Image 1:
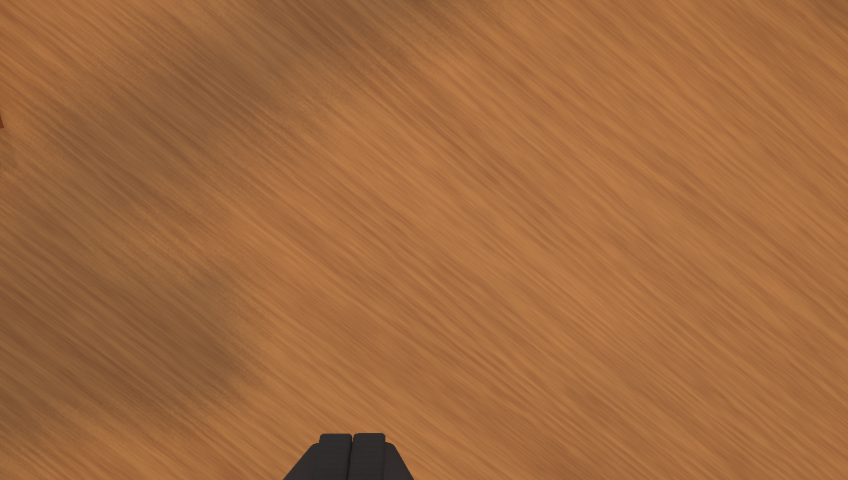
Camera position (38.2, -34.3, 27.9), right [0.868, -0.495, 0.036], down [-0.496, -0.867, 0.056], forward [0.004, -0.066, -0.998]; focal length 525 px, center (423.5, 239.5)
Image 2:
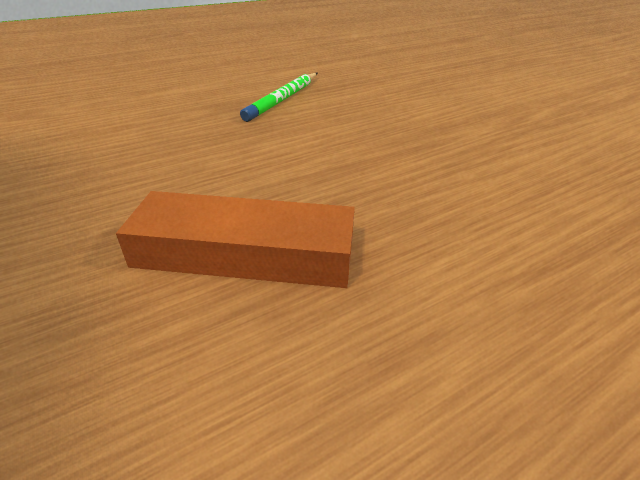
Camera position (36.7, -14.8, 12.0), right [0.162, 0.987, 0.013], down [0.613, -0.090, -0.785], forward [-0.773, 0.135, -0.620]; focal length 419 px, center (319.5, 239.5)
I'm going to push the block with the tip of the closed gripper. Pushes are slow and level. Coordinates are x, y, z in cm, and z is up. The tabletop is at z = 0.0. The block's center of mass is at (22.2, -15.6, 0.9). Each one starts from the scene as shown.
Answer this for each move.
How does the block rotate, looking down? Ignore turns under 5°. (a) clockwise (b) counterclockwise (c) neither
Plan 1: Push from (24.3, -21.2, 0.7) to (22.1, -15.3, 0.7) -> a
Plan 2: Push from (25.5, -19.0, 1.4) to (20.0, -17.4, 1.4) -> a
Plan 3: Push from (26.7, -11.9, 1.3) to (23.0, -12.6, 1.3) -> b
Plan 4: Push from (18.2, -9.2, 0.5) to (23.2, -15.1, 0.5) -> a
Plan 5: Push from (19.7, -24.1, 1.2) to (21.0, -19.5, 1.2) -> c
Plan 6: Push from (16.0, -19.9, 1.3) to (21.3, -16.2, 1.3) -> b
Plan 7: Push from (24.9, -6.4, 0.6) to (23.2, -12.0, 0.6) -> c
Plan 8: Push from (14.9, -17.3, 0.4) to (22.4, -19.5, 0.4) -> b
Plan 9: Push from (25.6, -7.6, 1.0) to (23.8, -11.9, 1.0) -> c
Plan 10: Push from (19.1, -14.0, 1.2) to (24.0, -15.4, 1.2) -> a
